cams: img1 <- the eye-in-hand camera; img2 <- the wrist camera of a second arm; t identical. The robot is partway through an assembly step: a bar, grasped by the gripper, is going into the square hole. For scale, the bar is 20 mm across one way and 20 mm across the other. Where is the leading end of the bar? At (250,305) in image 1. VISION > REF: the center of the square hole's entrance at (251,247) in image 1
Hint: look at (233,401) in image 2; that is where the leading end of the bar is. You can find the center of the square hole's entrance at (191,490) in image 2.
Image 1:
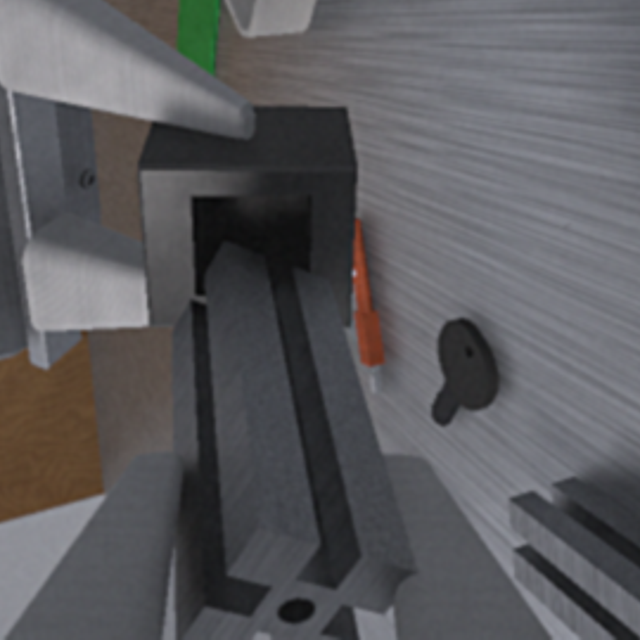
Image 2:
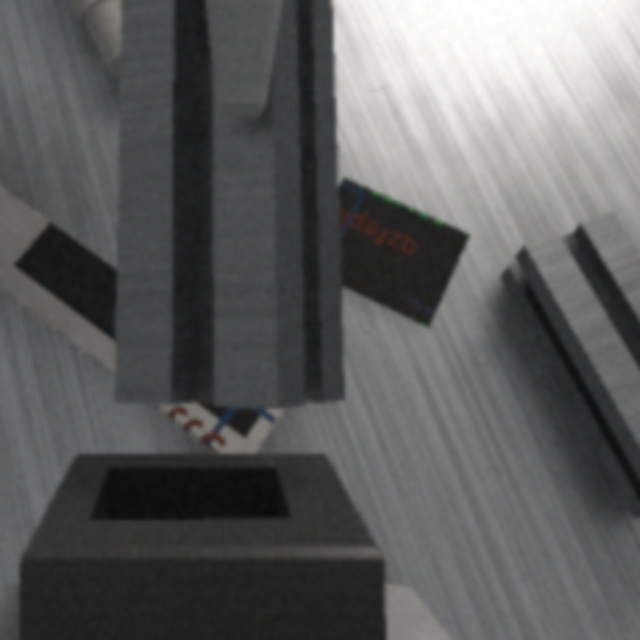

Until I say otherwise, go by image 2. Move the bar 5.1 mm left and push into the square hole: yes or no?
No. Tilt the bar's tail end 8 deg toward the camera, pivoting on its tip. Roll it 28 deg counterclockwise, as seen from its tail end. Then make that move, and push it straight in.
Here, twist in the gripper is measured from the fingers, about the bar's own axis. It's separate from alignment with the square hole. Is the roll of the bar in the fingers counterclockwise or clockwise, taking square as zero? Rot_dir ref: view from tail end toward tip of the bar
clockwise
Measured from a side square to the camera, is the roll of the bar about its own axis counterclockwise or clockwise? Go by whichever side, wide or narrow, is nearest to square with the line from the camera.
clockwise
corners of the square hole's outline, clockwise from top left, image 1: (190,195), (312,195), (310,296), (195,295)
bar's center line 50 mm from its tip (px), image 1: (292,585)
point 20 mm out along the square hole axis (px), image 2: (189,316)
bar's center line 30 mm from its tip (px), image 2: (231,149)
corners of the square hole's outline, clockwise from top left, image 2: (108,467), (275,466), (292,519), (88,520)
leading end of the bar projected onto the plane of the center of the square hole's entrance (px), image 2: (234,490)
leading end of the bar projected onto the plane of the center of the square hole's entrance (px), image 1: (252,270)
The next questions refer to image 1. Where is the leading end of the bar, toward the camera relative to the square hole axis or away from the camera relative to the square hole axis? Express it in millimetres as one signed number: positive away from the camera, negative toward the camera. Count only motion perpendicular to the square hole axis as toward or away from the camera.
+5.0
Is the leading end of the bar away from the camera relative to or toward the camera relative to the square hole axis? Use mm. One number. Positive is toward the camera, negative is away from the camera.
-5.0
